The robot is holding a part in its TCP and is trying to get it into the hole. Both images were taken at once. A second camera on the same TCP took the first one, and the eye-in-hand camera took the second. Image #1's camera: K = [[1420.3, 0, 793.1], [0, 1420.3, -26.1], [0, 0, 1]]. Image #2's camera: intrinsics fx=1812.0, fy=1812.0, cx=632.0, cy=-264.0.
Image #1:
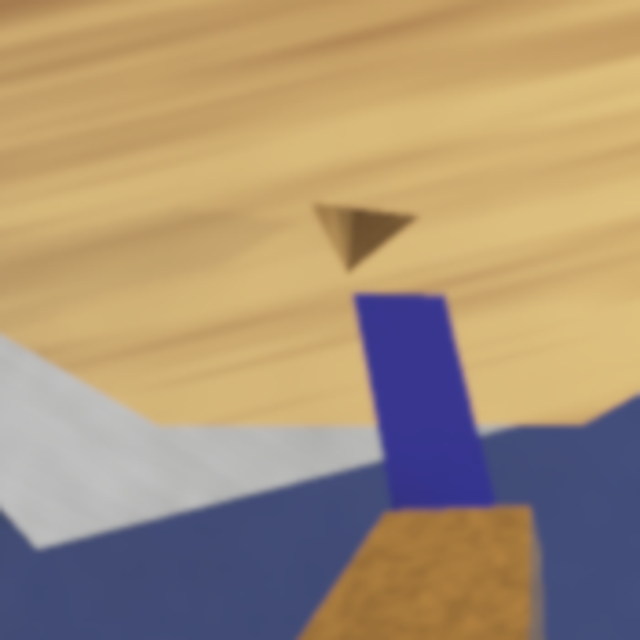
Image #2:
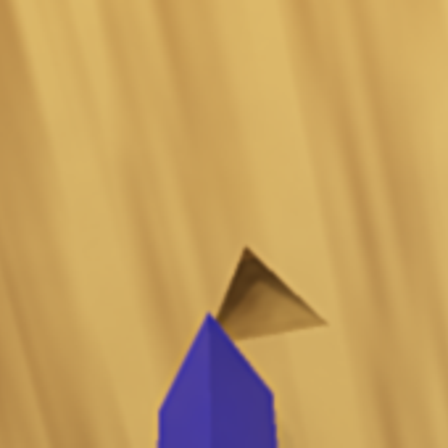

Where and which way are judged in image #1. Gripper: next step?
Tilt the part's tail end 12° left and 4° to the near side, pivoting on its tip. Roll it 6° counterclockwise, as seen from its tail end. Shift the part 3.0 mm left and 3.0 mm to the far side. Then push it straight in.
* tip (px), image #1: (389, 306)
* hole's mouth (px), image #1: (359, 231)
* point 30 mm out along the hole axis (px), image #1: (335, 517)
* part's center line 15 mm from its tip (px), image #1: (421, 459)
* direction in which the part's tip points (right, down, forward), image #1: [-0.36, -0.64, 0.68]
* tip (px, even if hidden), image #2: (213, 367)
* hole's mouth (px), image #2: (259, 306)
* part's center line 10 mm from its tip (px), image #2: (215, 439)
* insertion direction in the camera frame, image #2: [-0.12, -0.33, 0.94]
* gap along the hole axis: 11.8 mm
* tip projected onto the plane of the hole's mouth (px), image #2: (228, 268)
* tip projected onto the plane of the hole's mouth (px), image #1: (395, 208)
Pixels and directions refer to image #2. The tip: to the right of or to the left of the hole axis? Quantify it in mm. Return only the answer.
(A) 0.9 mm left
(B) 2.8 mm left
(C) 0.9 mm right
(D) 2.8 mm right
B
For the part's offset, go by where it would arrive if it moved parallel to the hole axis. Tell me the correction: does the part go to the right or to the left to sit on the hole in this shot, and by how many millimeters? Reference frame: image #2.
To the right, 2.8 millimeters
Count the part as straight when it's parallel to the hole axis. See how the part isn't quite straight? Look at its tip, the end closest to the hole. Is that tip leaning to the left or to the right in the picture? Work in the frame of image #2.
Left
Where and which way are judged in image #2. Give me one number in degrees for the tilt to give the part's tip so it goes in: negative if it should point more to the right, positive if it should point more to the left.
-5°
